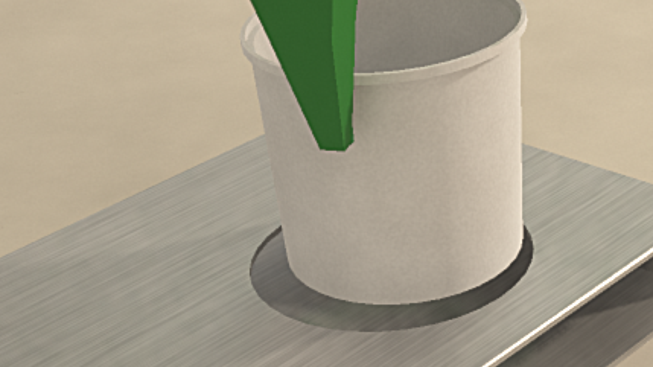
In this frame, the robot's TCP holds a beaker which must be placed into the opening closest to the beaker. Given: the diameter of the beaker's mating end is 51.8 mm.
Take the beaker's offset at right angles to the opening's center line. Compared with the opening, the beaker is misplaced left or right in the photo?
Right
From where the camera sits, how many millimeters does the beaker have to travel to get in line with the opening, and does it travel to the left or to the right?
3.2 mm, to the left
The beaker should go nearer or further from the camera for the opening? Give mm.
Nearer, 1.4 mm.
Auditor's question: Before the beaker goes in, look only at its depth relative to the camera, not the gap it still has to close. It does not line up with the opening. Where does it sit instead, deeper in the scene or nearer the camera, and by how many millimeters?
Deeper in the scene, 1.4 mm
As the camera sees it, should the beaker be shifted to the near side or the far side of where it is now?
the near side
